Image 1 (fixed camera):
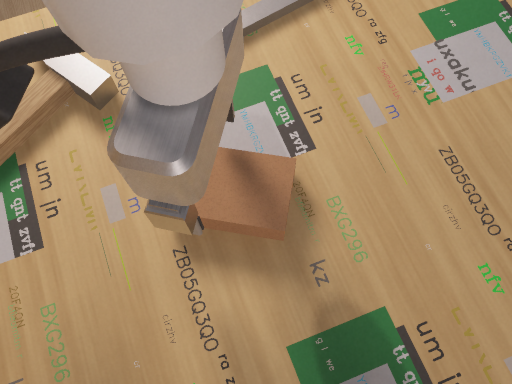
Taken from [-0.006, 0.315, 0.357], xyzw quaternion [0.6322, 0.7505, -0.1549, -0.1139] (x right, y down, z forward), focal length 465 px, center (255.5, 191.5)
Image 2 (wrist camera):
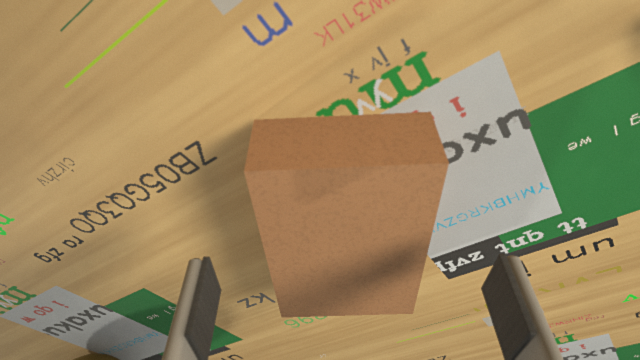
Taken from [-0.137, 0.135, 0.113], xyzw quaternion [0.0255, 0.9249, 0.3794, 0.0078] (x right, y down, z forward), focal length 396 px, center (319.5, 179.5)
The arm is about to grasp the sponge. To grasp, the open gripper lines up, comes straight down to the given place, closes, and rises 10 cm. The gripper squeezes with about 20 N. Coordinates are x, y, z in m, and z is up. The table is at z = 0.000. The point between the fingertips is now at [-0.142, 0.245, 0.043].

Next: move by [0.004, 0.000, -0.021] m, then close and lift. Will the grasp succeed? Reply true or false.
true

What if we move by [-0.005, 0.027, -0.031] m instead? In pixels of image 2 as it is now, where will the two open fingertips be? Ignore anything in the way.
[255, 244] and [461, 242]

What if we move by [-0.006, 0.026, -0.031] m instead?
[257, 242] and [464, 240]

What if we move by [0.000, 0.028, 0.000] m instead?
[234, 315] and [469, 313]

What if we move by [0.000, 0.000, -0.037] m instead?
[233, 189] and [459, 187]

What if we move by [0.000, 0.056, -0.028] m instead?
[254, 286] and [439, 285]
